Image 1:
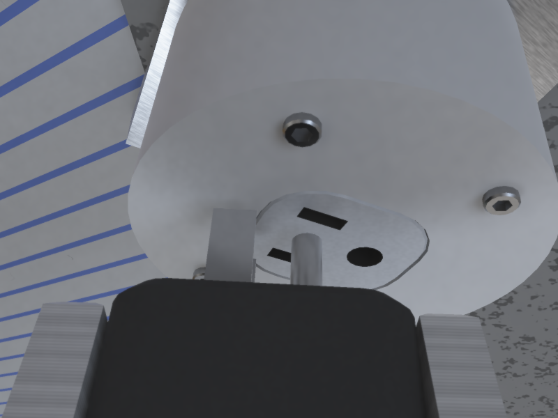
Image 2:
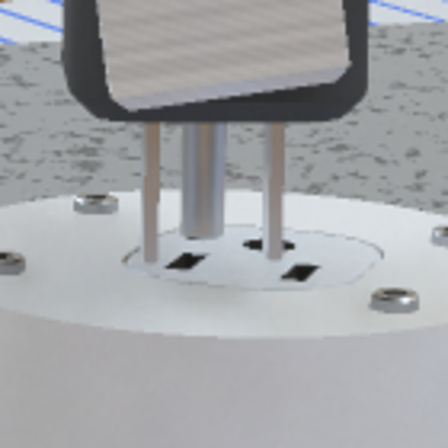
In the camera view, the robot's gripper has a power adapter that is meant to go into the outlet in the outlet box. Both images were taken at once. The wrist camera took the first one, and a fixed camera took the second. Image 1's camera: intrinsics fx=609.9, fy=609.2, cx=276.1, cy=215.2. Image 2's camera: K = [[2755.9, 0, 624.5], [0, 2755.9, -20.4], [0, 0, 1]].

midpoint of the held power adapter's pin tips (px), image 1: [269, 237]
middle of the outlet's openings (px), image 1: [333, 247]
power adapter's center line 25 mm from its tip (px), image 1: [259, 392]
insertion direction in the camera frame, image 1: [0.08, -0.80, 0.60]
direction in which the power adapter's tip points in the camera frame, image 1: [0.04, -0.79, 0.62]
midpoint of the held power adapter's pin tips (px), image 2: [206, 248]
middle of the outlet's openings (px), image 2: [255, 256]
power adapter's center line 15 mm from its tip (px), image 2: [209, 107]
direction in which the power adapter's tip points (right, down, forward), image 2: [-0.03, 0.99, 0.10]
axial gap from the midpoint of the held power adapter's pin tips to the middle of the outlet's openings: 3.4 mm
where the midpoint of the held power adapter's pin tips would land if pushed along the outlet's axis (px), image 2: [205, 279]
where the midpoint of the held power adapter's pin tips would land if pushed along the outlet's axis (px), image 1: [271, 219]
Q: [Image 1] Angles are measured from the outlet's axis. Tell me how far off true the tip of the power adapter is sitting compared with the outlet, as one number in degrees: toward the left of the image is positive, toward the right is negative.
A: 2°
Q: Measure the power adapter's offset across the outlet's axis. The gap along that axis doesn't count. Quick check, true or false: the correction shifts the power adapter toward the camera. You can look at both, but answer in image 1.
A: False
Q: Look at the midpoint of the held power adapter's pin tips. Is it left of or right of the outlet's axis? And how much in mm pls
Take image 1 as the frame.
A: left, 10.4 mm
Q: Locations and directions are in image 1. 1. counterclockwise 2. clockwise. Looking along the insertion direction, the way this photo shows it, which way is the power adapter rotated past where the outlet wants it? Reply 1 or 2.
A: 1
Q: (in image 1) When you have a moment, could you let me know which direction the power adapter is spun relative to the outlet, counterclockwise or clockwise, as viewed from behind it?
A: Counterclockwise
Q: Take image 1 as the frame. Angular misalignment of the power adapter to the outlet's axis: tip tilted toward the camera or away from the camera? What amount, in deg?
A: away, 1°
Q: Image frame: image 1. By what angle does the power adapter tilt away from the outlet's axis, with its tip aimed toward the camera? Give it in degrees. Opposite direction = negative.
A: -1
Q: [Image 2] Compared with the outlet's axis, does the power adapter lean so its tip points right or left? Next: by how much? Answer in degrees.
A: right, 1°
